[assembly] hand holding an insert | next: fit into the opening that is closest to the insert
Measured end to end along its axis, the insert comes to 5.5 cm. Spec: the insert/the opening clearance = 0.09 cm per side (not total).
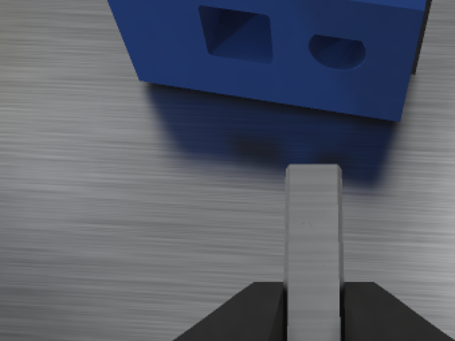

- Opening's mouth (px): (337, 51)
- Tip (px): (313, 171)
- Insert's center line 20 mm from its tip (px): (313, 251)
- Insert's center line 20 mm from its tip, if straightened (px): (296, 249)
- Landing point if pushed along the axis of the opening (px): (341, 47)

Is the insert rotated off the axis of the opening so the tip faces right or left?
Left

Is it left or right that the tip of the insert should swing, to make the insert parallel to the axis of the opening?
Right

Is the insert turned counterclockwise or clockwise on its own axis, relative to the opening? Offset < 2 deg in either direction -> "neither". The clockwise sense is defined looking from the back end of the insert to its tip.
neither

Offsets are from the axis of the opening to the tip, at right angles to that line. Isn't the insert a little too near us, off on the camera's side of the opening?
Yes

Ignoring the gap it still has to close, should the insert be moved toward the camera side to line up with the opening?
No

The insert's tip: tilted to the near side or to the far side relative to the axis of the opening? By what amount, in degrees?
2 deg to the far side

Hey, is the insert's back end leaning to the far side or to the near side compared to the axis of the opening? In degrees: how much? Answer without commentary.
2 deg to the near side
